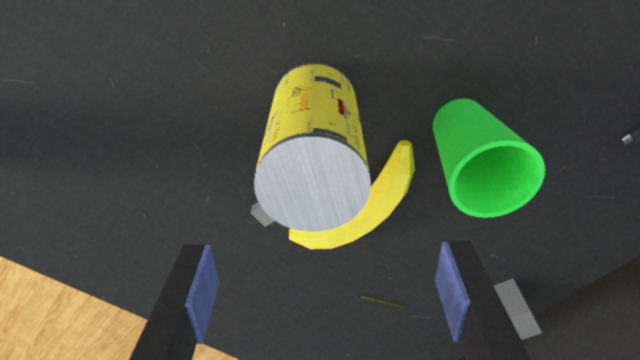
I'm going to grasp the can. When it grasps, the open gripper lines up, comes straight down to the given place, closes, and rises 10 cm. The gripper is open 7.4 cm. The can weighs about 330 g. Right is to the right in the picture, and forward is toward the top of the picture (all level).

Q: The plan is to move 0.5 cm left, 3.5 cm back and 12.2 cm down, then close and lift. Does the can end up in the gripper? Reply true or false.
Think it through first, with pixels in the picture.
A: Open fingertips: (257, 162) and (374, 160)
Their height above the table: 9.1 cm
Way in: clear.
The fingers overlap it by 3.1 cm from their tips.
Width at the pads: 6.5 cm
Once gripped, the pads press on it head-on.
Weight: about 330 g
Center of mass: (314, 137), 0.2 cm horizontally from the middle of where it's gripped
The pads can hold that.
Answer: true

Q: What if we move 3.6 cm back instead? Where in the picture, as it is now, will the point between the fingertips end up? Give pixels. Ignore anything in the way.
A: (324, 330)

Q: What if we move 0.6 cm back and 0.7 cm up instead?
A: (326, 292)

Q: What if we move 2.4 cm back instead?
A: (325, 309)

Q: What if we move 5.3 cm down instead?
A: (325, 174)
